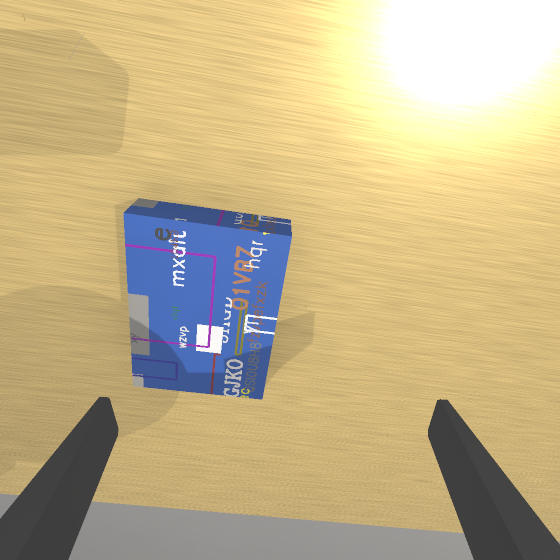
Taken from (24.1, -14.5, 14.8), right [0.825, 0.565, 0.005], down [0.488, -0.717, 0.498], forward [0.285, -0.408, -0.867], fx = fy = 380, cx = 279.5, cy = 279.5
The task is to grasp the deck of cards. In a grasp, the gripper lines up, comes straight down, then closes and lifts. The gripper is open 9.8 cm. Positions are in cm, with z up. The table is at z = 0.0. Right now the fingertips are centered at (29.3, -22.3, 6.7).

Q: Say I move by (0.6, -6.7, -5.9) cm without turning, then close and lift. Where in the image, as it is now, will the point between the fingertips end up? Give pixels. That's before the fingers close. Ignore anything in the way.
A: (212, 400)

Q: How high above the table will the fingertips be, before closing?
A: 0.8 cm

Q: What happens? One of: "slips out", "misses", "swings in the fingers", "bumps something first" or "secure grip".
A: misses
